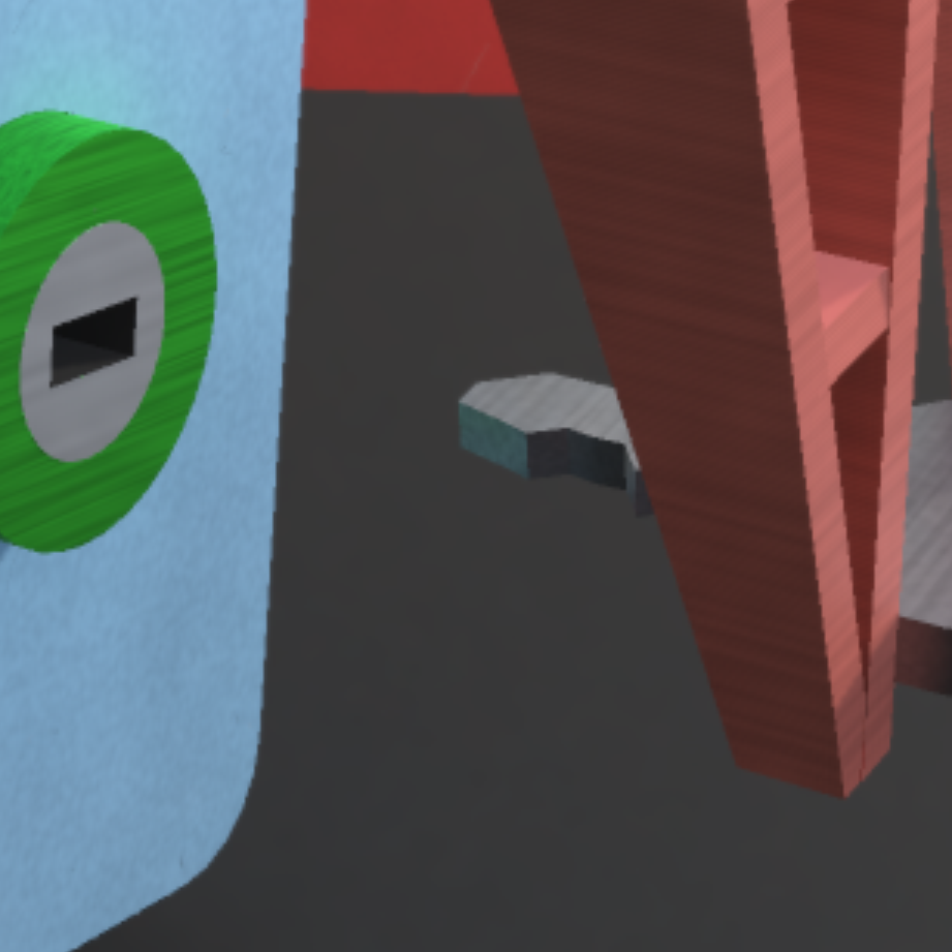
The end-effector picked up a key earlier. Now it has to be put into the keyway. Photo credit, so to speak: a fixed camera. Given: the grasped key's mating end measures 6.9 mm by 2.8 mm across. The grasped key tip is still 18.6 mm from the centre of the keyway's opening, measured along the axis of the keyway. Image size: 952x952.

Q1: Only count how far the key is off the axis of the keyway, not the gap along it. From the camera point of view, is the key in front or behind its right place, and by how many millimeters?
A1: Behind, 8 mm

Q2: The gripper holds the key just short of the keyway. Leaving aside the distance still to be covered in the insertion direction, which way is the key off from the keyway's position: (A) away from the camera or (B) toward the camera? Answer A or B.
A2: A

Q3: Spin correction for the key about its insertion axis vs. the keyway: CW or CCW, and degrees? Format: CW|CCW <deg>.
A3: CW 14

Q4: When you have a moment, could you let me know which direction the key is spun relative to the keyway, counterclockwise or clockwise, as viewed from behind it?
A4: Counterclockwise

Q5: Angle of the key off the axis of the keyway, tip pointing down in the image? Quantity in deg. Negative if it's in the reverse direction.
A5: 1
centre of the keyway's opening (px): [93, 341]
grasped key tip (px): [469, 414]
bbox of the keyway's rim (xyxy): [49, 295, 136, 389]
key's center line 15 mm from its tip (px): [731, 478]
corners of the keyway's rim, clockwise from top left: [52, 326], [136, 295], [133, 356], [49, 389]
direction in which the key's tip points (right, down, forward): [-0.86, -0.18, 0.48]
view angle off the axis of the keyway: 57°
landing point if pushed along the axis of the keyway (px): [175, 337]
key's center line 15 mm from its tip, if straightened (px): [726, 482]
